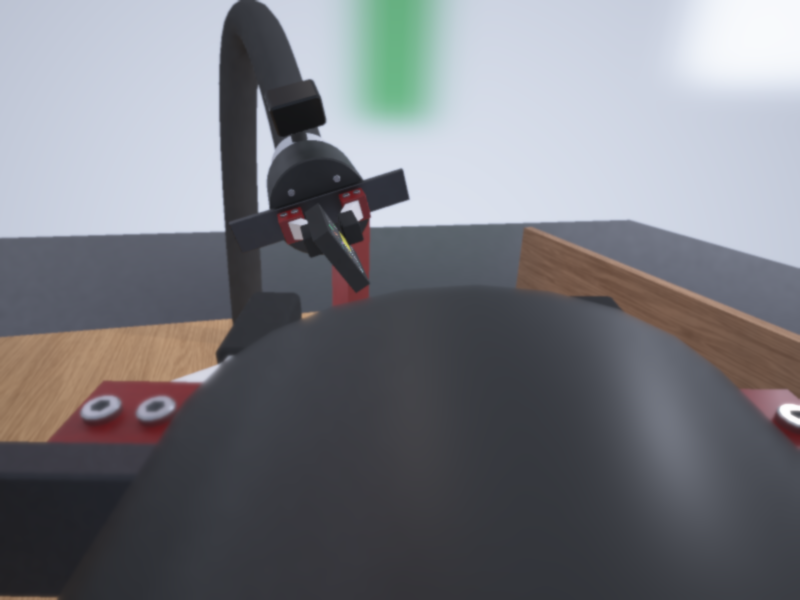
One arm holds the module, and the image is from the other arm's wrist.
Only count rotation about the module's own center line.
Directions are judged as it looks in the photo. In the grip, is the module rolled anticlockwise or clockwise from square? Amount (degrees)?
anticlockwise, 19°
